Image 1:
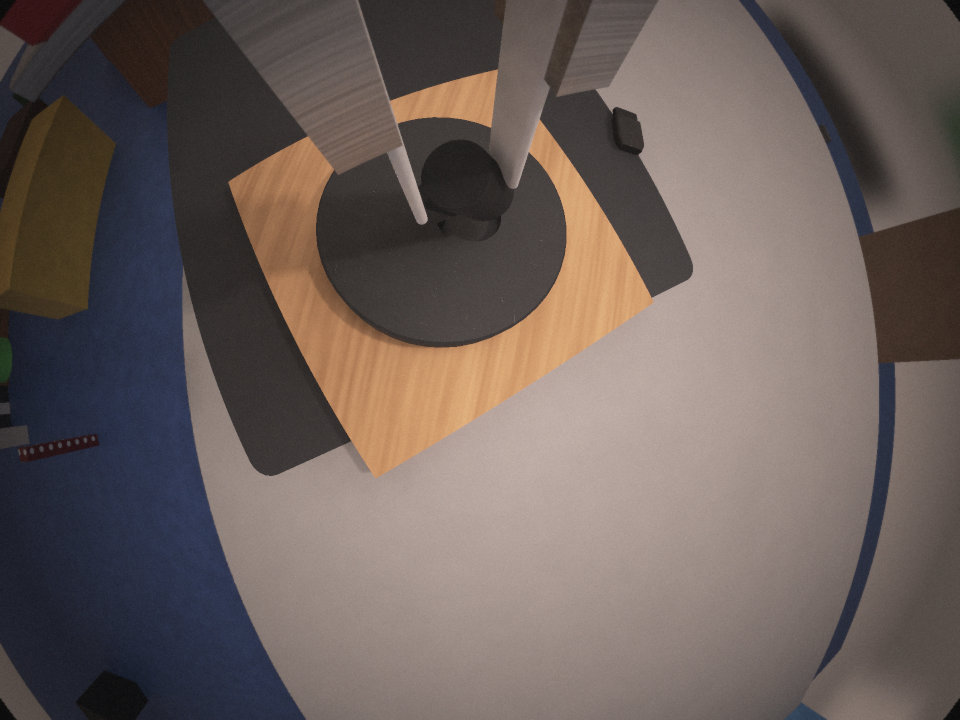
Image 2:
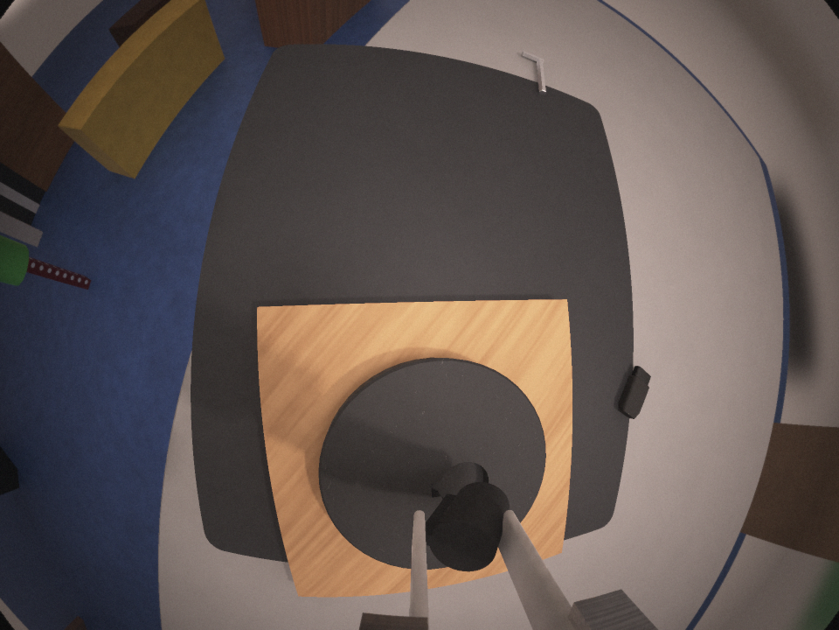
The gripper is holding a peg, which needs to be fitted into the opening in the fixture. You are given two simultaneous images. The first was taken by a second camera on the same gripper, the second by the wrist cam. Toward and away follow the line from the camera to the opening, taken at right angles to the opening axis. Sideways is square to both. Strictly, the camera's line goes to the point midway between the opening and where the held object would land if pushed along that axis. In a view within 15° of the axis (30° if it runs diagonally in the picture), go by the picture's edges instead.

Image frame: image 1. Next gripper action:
Tilt the peg's back end 19.6° right and 27.3° away from the camera, pivoting on its leading end. Roll it 6.4° counterclockwise, as seen from its back end. Then slide it straight in.
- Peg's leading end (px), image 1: x=484, y=192
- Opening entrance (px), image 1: x=473, y=215
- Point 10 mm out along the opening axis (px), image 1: x=477, y=207
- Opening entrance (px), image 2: x=464, y=485
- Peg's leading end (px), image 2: x=481, y=505
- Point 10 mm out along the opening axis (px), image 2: x=470, y=492
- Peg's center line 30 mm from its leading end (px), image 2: x=466, y=538
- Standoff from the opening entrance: 26.1 mm
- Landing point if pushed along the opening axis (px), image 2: x=465, y=485
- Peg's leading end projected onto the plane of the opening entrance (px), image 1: x=474, y=215
